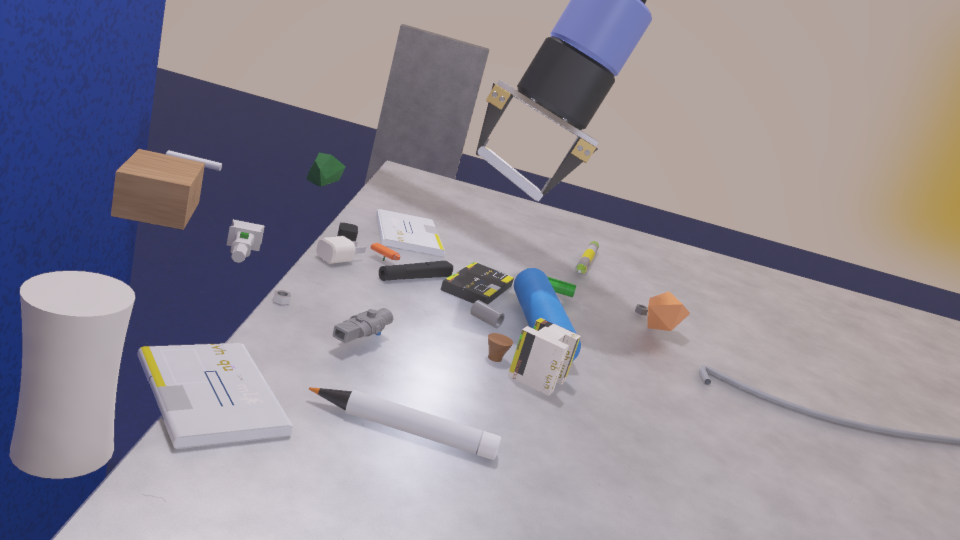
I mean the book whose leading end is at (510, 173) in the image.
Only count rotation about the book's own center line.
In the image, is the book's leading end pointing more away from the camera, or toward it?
Toward
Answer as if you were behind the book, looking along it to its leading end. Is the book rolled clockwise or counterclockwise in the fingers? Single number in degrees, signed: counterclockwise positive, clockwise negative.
7
